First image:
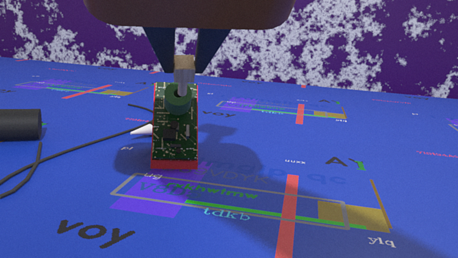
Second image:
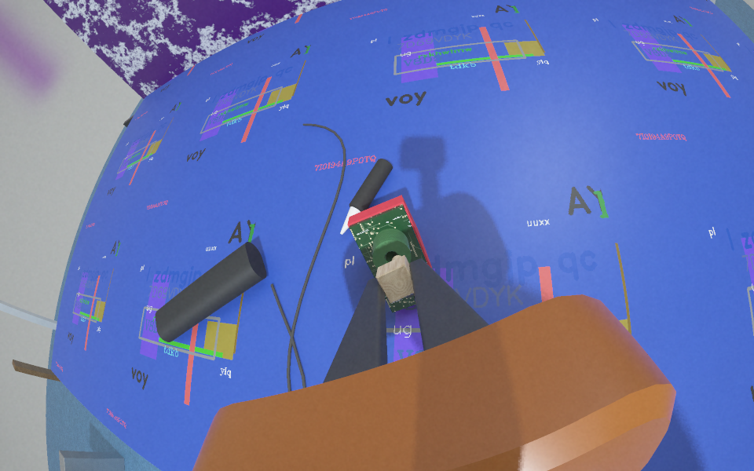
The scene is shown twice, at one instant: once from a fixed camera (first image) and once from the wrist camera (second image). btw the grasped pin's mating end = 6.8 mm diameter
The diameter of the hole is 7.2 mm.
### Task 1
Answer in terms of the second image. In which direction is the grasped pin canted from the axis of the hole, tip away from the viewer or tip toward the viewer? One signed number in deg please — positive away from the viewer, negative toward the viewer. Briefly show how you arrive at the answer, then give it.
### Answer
Tip at [398, 261]
30 mm back along its center line: [397, 281]
If it were straight, that would be at [401, 291]
The difference has a component of 9.9 px toward the viewer
At about 1.84 px/mm, that's 9.9 / 1.84 = 5.4 mm
Its back end leans asin(5.4 / 30) = 10° that way, so its tip points away from the viewer
Answer: 10

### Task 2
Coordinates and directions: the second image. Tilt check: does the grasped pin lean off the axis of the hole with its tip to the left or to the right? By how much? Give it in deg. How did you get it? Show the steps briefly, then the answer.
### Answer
Tip at [398, 261]
30 mm back along its center line: [397, 281]
If it were straight, that would be at [401, 291]
The difference has a component of 3.4 px to the left
At about 2.2 px/mm, that's 3.4 / 2.2 = 1.5 mm
Its back end leans asin(1.5 / 30) = 3° that way, so its tip points to the right
Answer: Right, 3°

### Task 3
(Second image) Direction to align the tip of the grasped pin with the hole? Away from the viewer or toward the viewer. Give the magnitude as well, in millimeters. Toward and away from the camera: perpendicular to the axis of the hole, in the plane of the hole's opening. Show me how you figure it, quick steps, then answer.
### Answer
The second image: tip at [398, 261], hole at [391, 257]
The first image: tip at [182, 93], hole at [178, 93]
Let g be the gap along the axis, d the offset away from the second image's camera, and s the offset to the right in the second image
s ≈ 3.3 mm
In the second image it looks 2.1 mm out along the axis: 0.46 g + 0.89 d - 0.02 s = 2.1
In the first image it looks 0.4 mm out along the axis: 0.5 g - 0.84 d - 0.21 s = 0.4
Solving: g = 3.4 mm, d = 0.7 mm
Answer: Toward, 0.7 mm
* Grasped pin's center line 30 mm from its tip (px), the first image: [184, 65]
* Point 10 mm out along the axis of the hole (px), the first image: [178, 86]
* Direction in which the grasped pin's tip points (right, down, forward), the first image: [-0.14, 0.58, 0.80]
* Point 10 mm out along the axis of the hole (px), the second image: [392, 266]
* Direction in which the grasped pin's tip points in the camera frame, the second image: [0.07, -0.23, 0.97]
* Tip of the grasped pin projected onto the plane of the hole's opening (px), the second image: [397, 258]
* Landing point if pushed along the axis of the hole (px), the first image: [181, 95]

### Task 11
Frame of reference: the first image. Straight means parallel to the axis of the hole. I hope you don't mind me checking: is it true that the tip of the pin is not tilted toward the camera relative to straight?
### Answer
No

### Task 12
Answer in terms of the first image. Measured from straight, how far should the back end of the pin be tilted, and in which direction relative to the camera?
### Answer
11°, toward the camera
